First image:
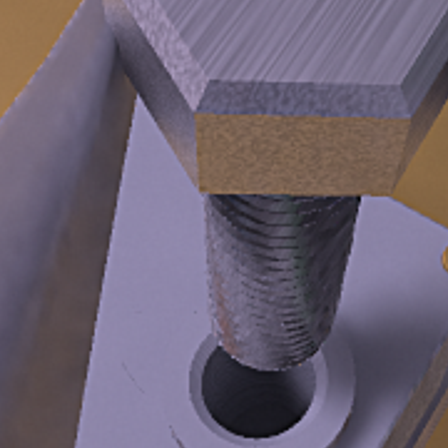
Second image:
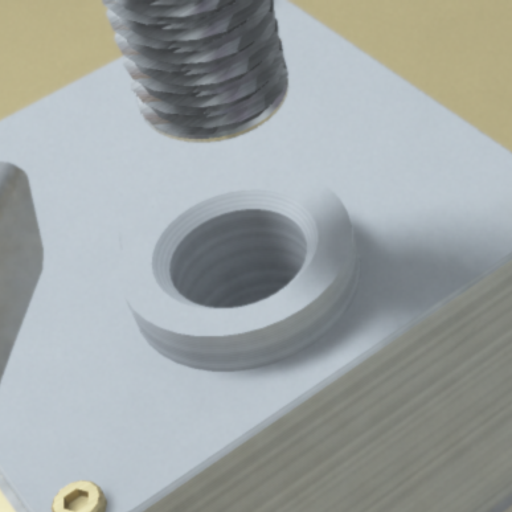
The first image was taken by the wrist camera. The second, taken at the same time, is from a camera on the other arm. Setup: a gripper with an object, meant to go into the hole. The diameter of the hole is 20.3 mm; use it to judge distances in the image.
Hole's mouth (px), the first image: (258, 378)
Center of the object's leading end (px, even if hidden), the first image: (271, 313)
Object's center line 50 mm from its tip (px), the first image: (284, 162)
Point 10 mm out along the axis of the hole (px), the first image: (256, 360)
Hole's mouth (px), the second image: (234, 247)
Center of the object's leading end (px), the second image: (215, 95)
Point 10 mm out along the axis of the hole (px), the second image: (216, 195)
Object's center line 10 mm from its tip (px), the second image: (197, 29)
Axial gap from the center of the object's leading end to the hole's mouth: 25.2 mm
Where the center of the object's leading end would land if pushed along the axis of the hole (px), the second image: (260, 237)
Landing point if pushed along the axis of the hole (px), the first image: (275, 364)
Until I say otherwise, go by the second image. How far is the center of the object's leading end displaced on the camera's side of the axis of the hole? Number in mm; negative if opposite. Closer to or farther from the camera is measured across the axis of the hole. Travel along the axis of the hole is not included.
-0.3
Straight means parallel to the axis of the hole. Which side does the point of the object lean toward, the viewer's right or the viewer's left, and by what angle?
The viewer's left, 2.3°
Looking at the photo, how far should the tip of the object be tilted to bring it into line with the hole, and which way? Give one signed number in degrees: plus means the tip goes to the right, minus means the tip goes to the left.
2.3°
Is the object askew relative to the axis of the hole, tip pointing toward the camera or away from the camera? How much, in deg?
Away, 2.2 degrees
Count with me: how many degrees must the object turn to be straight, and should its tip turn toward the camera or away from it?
2.2 degrees, toward the camera.
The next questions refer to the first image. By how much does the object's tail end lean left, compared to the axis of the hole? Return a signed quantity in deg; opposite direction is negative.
-3.1
